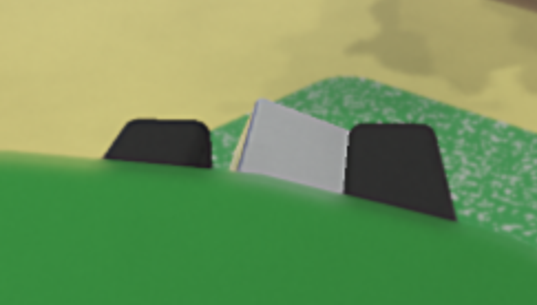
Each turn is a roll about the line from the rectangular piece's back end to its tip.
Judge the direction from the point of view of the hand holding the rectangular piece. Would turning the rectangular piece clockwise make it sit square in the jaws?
no

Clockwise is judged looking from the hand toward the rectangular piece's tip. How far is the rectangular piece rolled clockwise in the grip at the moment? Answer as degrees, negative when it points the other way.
22

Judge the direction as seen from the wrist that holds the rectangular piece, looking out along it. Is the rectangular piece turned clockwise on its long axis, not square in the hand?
yes

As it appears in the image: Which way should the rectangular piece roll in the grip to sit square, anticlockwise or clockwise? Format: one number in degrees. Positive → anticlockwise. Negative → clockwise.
22
